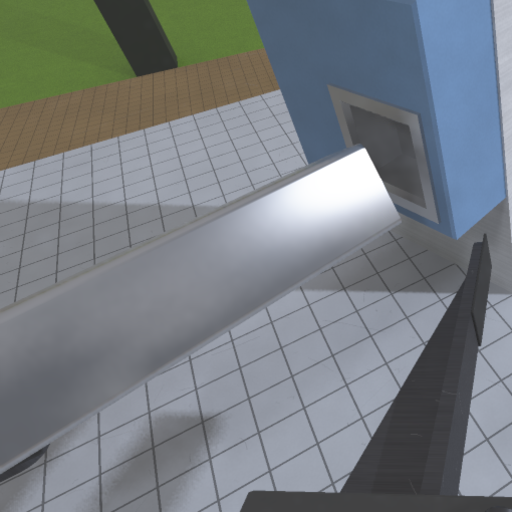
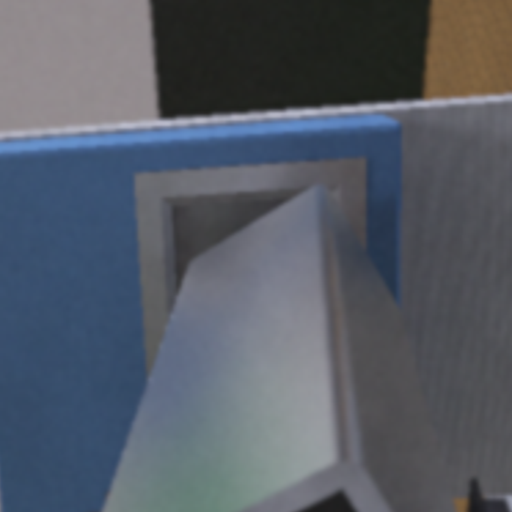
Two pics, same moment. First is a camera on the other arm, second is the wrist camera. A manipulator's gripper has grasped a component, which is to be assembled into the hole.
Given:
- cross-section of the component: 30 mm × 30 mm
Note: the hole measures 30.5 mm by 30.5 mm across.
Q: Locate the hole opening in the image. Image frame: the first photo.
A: (383, 155)
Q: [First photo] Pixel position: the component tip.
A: (362, 188)
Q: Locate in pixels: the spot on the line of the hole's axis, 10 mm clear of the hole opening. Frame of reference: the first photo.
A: (362, 169)
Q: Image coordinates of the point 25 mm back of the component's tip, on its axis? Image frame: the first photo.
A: (300, 222)
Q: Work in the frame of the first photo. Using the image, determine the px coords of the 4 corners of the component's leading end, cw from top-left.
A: (325, 156), (361, 142), (403, 223), (363, 227)
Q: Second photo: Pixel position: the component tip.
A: (293, 290)
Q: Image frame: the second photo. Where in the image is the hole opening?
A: (252, 279)
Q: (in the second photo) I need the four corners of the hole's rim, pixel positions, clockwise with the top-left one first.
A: (171, 207), (329, 196), (331, 350), (179, 357)
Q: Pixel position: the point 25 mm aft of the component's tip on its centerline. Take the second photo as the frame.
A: (292, 327)
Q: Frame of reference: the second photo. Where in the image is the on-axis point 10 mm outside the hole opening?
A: (253, 289)
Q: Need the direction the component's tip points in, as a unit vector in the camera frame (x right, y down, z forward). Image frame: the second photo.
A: [0.16, -0.39, 0.91]
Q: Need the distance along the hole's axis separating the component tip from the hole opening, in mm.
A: 12
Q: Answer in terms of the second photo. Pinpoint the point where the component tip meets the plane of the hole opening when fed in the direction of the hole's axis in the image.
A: (289, 279)
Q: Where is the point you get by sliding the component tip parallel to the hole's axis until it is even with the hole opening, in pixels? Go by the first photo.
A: (387, 172)
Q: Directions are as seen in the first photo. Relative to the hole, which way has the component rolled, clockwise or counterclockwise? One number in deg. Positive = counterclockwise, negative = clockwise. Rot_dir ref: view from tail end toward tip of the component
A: 29
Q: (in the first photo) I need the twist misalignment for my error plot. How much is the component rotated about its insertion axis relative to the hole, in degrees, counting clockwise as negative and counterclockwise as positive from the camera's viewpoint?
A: 29°
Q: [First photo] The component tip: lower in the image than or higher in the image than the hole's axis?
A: Lower
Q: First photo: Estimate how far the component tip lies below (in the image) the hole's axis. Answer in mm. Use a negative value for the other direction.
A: 6
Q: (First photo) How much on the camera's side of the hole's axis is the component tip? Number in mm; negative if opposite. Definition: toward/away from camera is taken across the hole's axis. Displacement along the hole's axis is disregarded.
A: -5
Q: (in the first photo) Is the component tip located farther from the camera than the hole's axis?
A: Yes
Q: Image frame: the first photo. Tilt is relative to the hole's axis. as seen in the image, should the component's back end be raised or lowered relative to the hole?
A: it should be lowered.
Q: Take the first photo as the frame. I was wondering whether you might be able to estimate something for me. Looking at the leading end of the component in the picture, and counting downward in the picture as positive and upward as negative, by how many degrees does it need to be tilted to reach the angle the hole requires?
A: -5°
